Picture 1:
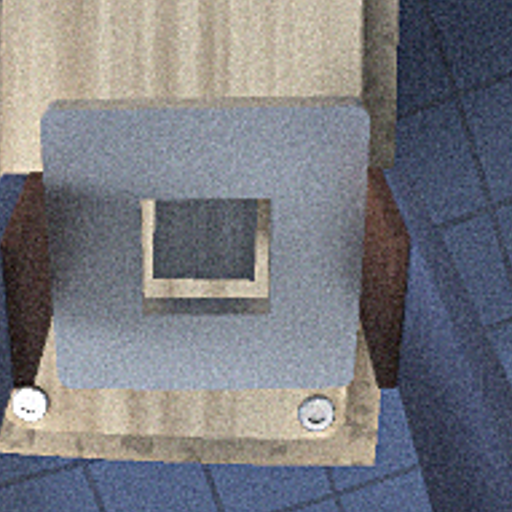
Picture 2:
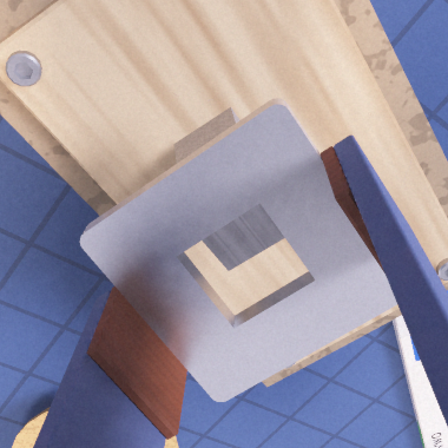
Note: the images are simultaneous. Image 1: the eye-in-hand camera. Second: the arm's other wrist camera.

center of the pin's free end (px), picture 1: (205, 229)
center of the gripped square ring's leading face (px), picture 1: (205, 242)
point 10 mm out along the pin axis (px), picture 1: (204, 242)
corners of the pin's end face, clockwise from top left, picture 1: (154, 177), (258, 179), (254, 280), (152, 278)
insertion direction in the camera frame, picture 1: [0.12, -0.05, 0.99]
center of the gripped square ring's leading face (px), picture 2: (246, 257)
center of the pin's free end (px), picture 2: (240, 227)
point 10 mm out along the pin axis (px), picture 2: (249, 261)
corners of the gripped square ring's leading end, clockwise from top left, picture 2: (81, 228), (280, 92), (405, 284), (219, 390)
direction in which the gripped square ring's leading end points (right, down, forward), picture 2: [0.00, -0.43, 0.90]
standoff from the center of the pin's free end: 8.8 mm
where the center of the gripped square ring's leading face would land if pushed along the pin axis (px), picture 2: (239, 227)
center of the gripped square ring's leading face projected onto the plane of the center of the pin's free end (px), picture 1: (206, 231)
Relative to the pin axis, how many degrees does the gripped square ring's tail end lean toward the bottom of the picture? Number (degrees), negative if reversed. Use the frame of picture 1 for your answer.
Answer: 16
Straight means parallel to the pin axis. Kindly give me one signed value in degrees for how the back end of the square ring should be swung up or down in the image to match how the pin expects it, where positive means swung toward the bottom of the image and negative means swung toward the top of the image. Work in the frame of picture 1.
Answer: -16°
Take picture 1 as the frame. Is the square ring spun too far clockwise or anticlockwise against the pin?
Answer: anticlockwise
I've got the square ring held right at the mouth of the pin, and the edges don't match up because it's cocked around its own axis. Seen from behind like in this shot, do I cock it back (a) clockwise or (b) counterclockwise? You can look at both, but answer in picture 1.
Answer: a
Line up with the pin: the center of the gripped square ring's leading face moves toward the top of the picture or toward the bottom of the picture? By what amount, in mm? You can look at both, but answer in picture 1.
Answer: up, 0.2 mm
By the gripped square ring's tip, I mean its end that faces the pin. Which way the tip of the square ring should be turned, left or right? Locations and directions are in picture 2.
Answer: It should be turned to the left.
